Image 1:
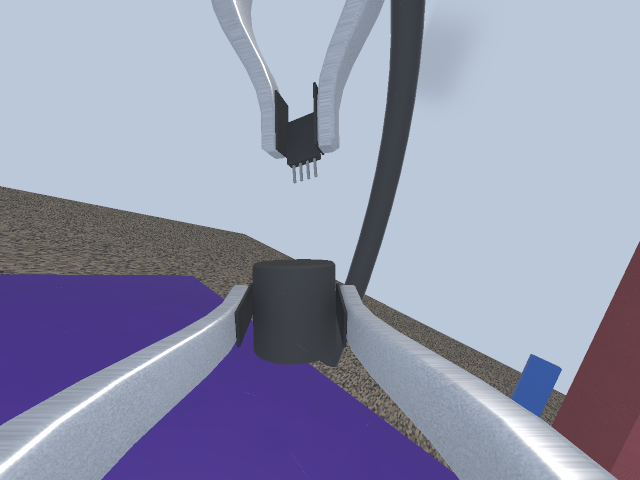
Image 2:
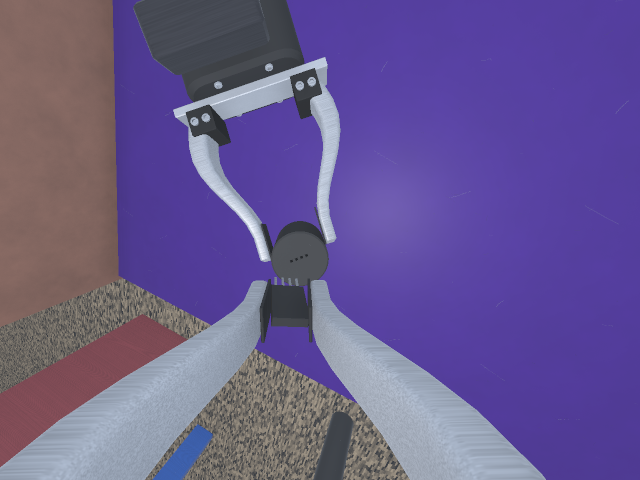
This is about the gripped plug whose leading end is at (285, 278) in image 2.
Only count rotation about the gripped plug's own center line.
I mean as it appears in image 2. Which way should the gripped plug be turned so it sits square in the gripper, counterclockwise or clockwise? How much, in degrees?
counterclockwise, 10°
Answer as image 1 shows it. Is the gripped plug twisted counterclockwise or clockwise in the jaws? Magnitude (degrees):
counterclockwise, 10°
